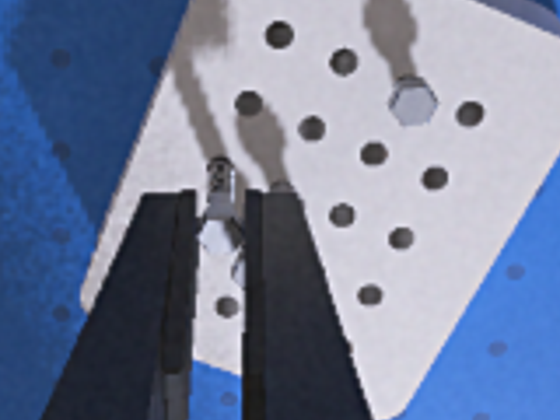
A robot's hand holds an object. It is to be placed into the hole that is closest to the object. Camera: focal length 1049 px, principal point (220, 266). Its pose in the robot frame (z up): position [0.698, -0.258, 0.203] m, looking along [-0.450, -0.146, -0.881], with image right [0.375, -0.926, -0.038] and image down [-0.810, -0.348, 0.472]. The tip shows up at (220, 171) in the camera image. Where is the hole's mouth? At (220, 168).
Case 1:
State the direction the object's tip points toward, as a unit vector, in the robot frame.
[0.07, 0.06, -1.00]

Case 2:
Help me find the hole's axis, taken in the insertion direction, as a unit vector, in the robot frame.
[0.00, 0.00, -1.00]
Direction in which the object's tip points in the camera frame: [0.00, -0.55, 0.84]

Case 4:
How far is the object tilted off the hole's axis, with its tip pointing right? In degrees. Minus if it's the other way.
-2.4

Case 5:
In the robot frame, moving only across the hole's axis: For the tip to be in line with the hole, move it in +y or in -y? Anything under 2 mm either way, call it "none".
none
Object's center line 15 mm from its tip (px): (220, 220)

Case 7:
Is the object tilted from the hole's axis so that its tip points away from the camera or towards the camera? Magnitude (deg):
Towards, 4.9°

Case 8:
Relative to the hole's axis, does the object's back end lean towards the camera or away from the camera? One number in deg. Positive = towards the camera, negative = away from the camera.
-4.9
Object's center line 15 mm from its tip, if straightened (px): (216, 212)
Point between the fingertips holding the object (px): (221, 223)
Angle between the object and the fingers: 4.6°
